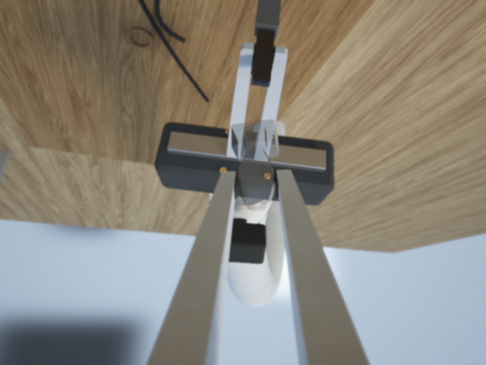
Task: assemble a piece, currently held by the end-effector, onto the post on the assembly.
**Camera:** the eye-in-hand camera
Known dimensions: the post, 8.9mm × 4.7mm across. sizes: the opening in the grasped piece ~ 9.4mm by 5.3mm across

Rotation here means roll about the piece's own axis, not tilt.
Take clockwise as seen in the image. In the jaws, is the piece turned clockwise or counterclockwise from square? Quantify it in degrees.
9° counterclockwise

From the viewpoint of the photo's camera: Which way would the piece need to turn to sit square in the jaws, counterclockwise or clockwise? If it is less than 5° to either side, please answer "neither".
clockwise
